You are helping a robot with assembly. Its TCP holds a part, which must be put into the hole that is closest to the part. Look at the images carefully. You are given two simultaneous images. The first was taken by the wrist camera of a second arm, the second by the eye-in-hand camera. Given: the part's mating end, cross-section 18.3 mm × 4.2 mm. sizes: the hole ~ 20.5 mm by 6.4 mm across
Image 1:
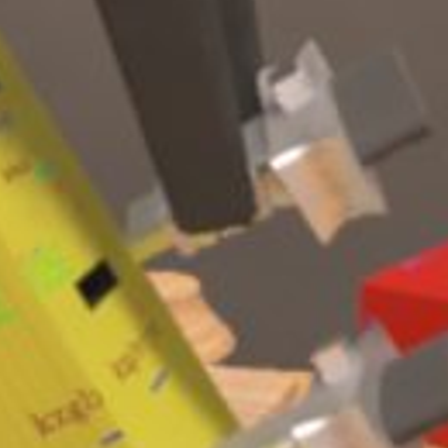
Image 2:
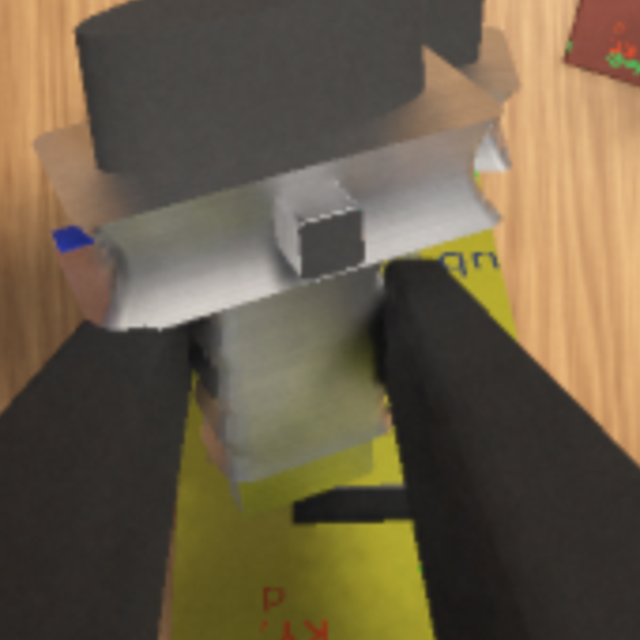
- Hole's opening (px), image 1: (97, 283)
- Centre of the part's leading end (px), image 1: (131, 233)
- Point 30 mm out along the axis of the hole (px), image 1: (214, 216)
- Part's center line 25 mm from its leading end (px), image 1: (231, 181)
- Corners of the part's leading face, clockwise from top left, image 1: (128, 206), (137, 219), (135, 262), (125, 249)
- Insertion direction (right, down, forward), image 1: [-0.80, 0.50, 0.32]
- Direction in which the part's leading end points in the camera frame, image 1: [-0.85, 0.46, 0.26]
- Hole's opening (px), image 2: (368, 503)
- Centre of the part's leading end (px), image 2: (303, 486)
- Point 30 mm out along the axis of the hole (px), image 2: (374, 335)
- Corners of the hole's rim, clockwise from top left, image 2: (292, 488), (440, 484), (445, 518), (293, 523)
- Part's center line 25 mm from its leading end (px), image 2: (286, 331)
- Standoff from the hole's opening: 8.9 mm
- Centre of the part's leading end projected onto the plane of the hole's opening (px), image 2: (304, 531)
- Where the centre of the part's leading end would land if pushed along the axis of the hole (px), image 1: (98, 253)
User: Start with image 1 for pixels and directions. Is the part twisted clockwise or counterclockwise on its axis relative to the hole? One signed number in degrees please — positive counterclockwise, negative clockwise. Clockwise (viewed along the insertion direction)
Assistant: 22
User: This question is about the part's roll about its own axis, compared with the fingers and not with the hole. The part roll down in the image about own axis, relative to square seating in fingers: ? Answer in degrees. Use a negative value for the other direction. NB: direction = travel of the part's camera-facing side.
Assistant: 22
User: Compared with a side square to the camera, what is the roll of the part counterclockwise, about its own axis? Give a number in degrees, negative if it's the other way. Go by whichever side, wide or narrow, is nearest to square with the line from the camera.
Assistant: 27
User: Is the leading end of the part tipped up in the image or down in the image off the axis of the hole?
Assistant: Up
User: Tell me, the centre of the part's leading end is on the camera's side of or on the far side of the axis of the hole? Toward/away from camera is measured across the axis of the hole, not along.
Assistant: Far side
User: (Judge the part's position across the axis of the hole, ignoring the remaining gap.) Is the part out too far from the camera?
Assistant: Yes
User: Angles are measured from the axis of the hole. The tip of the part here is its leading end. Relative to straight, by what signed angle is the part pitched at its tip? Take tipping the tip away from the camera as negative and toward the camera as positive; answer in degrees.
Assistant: +4°
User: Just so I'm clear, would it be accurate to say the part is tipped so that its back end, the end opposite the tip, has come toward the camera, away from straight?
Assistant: No
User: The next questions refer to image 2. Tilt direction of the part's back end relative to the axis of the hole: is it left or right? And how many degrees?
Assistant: 4 deg left
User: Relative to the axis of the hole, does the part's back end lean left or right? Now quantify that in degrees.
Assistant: 4 deg left
